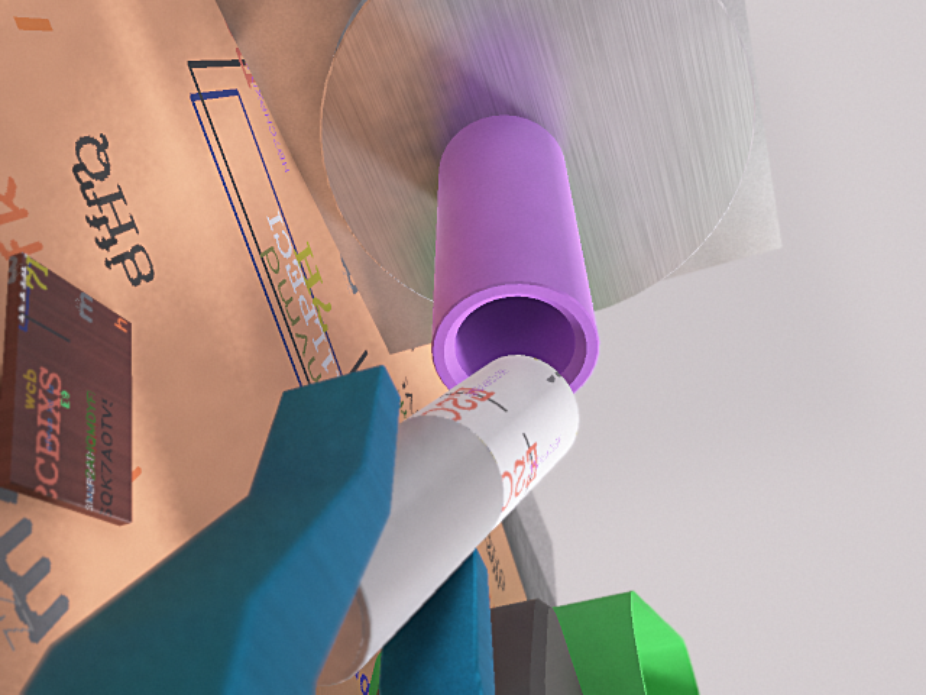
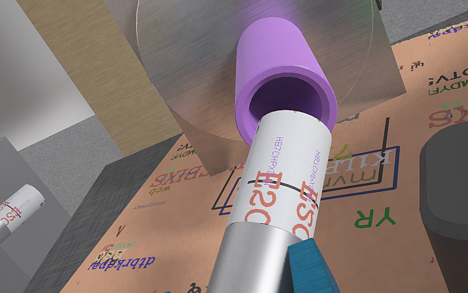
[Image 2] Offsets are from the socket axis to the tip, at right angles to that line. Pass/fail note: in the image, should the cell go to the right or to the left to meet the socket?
To the left
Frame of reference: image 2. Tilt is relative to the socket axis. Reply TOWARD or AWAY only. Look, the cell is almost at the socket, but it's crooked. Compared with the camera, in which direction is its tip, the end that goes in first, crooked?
TOWARD
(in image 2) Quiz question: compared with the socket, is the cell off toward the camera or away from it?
Toward it
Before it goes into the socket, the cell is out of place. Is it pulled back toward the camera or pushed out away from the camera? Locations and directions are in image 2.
Pulled back
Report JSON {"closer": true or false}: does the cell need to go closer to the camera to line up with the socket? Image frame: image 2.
{"closer": false}
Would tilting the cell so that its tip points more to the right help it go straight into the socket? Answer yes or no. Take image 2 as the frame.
no
